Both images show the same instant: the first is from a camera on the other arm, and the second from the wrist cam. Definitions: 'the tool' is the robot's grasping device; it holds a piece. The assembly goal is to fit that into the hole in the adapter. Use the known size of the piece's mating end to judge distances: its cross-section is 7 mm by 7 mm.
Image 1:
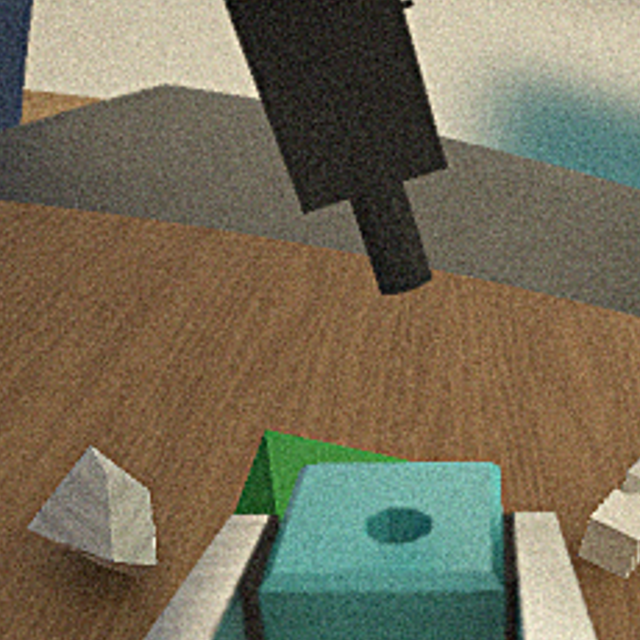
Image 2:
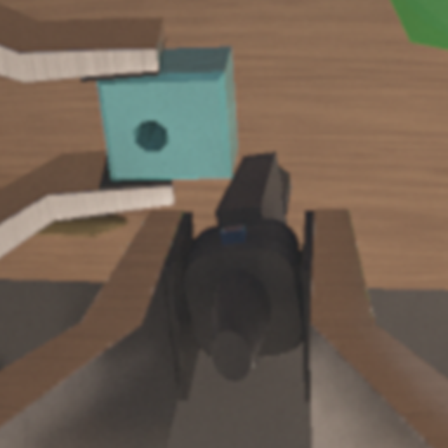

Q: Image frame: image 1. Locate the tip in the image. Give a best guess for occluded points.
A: [406, 284]

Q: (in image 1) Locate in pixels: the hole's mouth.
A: [398, 525]

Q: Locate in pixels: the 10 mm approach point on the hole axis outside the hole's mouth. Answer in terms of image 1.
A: [393, 445]

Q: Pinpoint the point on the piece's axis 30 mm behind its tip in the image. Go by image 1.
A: [335, 66]

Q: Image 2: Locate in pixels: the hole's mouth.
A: [150, 136]

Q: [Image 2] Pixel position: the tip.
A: [273, 181]

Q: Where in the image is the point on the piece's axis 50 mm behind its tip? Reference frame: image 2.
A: [247, 285]

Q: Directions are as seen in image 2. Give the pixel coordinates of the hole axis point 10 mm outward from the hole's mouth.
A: [142, 159]

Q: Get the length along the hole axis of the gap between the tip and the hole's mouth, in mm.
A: 20 mm

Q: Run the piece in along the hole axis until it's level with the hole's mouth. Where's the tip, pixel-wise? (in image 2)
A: [278, 133]

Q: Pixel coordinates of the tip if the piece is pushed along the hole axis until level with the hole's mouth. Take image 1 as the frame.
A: [412, 422]

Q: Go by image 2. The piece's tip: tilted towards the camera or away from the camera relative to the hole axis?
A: Away

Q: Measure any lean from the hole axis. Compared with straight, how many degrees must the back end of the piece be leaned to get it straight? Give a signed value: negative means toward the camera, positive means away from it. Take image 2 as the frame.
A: +15°

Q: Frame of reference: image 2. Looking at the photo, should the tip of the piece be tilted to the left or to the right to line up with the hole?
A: To the left.

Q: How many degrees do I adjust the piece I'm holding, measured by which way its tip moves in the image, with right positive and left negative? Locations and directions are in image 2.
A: -5°

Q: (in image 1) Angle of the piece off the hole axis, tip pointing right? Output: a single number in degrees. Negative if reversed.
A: 15
